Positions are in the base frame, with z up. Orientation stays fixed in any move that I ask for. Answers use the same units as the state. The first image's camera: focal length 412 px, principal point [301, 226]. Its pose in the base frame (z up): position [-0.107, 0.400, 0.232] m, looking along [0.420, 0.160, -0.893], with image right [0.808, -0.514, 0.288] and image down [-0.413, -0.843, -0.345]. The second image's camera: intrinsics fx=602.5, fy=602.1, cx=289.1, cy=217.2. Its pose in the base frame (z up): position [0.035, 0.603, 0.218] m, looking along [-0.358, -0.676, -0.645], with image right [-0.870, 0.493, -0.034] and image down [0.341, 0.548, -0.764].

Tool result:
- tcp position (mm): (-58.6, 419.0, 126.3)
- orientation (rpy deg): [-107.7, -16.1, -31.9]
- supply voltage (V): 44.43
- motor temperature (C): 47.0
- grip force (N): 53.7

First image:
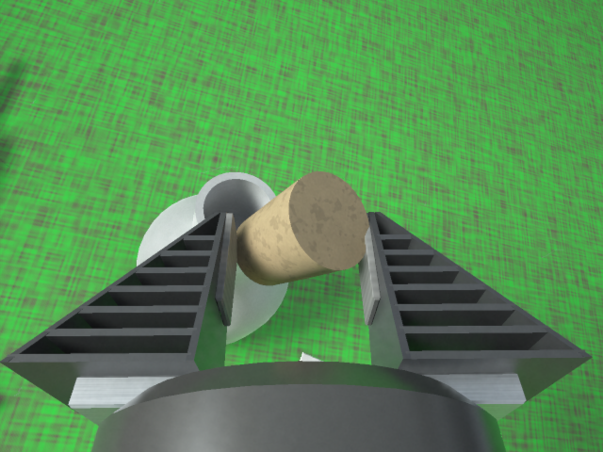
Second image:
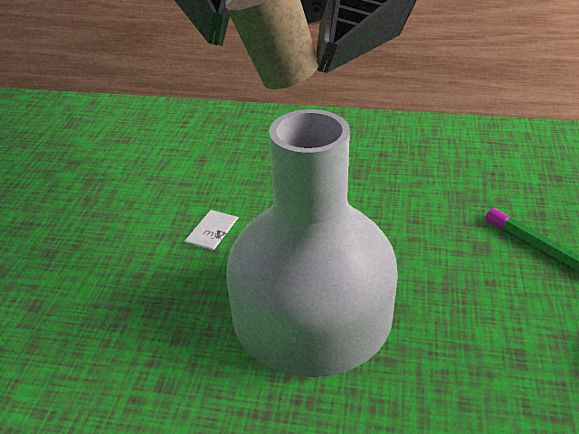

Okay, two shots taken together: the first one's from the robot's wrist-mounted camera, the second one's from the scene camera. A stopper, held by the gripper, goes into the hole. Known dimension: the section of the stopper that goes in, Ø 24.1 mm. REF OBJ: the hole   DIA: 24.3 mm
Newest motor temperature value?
47.0 C

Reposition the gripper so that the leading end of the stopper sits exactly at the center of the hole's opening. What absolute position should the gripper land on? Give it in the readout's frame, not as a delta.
(-55.1, 438.1, 112.6)

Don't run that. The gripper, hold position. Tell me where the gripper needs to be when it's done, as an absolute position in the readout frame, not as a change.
(-58.6, 419.0, 126.3)
